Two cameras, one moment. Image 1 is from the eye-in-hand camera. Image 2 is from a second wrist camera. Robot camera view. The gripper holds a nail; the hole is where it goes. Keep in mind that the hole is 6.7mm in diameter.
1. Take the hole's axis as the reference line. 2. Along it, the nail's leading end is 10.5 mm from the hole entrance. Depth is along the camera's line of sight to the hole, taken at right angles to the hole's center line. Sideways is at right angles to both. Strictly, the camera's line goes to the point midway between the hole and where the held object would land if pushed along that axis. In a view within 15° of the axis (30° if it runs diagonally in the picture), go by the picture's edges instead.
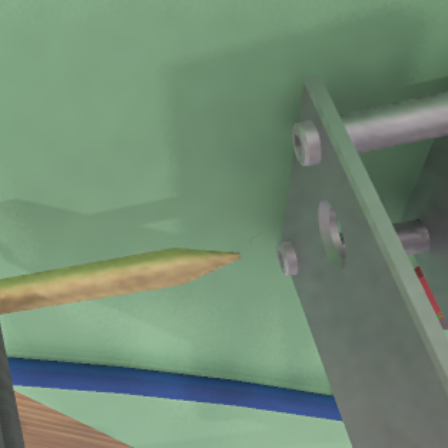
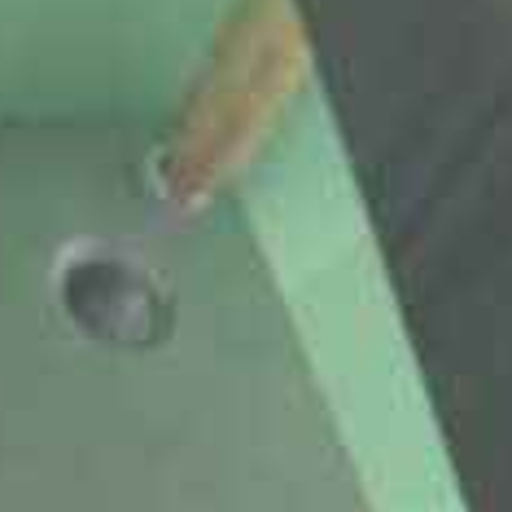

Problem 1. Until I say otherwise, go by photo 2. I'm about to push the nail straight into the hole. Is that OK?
Yes. It's lined up and straight, so slide it straight in.
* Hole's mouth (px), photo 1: (331, 235)
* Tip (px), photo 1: (240, 255)
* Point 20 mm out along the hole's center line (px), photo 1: (161, 264)
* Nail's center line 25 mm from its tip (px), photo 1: (45, 289)
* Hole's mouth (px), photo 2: (113, 291)
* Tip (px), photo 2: (170, 209)
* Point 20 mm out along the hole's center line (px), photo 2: (216, 109)
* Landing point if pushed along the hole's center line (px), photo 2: (118, 300)
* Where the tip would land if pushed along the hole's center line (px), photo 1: (333, 239)
